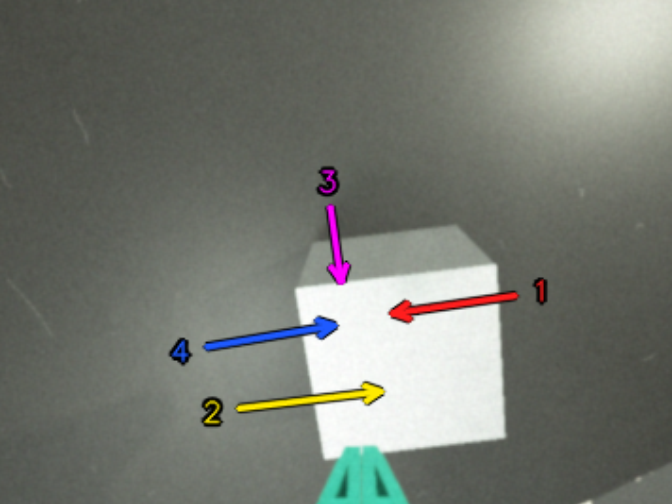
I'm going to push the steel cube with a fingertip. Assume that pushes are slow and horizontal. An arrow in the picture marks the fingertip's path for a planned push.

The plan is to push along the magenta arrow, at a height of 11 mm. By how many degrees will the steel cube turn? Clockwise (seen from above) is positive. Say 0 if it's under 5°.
-11
